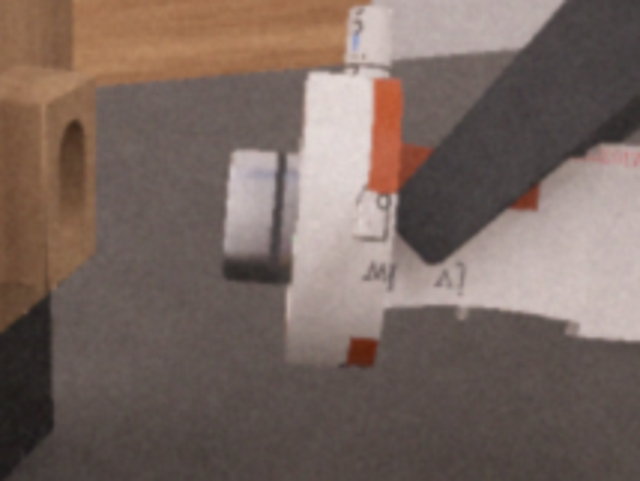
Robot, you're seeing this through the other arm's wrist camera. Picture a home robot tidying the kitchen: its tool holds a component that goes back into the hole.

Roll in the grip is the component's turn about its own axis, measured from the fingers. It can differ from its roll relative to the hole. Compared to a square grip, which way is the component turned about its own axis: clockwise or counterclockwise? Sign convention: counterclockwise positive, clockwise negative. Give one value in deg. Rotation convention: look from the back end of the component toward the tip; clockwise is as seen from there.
5.3

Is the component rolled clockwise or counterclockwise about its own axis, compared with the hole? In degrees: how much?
Clockwise, 21.5°

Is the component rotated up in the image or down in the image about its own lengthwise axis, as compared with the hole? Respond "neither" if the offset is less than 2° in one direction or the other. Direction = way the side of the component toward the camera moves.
Up

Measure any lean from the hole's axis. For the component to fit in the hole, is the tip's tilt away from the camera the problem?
No

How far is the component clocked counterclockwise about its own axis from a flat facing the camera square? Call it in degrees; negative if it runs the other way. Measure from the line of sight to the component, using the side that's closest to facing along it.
-3.1

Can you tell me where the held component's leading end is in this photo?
(227, 215)

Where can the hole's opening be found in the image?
(72, 183)

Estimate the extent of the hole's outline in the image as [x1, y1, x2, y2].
[58, 119, 85, 244]

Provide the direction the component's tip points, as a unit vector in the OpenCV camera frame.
[-1.00, -0.08, 0.02]

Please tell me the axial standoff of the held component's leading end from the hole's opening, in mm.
23.7 mm

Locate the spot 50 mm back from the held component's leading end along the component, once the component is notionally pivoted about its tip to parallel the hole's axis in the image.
(600, 271)

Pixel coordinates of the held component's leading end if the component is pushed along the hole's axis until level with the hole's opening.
(67, 191)
